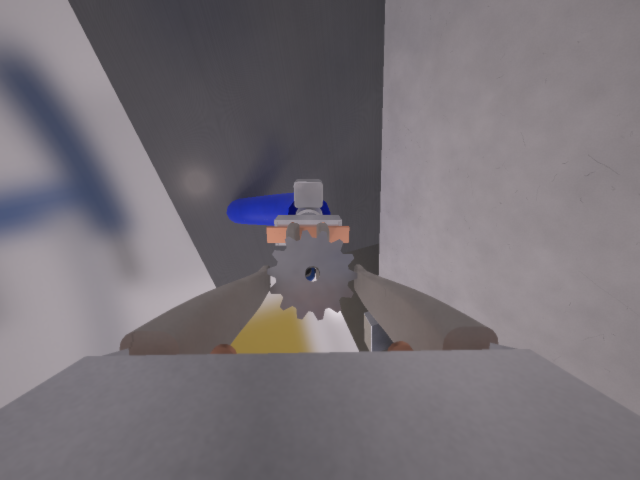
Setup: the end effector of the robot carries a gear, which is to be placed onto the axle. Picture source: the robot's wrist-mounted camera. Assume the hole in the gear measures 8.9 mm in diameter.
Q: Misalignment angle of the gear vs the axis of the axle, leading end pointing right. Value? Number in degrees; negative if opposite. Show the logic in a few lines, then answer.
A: Leading end at [312, 274]
10 mm back along its center line: [312, 273]
If it were straight, that would be at [312, 273]
The difference has a component of 0.0 px right
At about 1.71 px/mm, that's 0.0 / 1.71 = 0.0 mm
Its tail end leans asin(0.0 / 10) = 0° that way
So: 0
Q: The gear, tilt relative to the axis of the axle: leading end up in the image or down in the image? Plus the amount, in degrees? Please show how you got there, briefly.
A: Leading end at [312, 274]
10 mm back along its center line: [312, 273]
If it were straight, that would be at [312, 273]
The difference has a component of 0.0 px down in the image
At about 1.72 px/mm, that's 0.0 / 1.72 = 0.0 mm
Its tail end leans asin(0.0 / 10) = 0° that way
So: 0°
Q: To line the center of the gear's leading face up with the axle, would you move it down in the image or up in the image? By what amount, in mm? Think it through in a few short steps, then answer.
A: Leading end at [312, 274], axle at [305, 269]
Gap along the axis ≈ 1.5 mm
Pushed straight on, it lands at [312, 274]
Its miss has a component of 5.7 px down in the image
Scale that way ≈ 1.58 px/mm
Offset = 5.7 / 1.58 = 3.6 mm
So: up, 3.6 mm
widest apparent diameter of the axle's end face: 12 px
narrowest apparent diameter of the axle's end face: 12 px
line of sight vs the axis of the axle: 5°
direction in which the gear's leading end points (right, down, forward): [-0.02, 0.18, 0.98]
